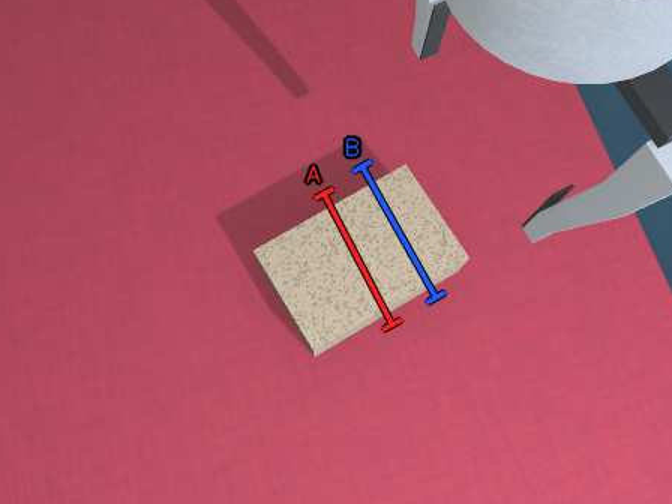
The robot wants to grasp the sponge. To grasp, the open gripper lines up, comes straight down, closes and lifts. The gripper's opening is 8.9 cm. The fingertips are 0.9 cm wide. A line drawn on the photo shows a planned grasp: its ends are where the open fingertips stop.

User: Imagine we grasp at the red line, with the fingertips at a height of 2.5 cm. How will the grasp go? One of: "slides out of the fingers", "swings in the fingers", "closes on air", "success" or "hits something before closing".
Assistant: success
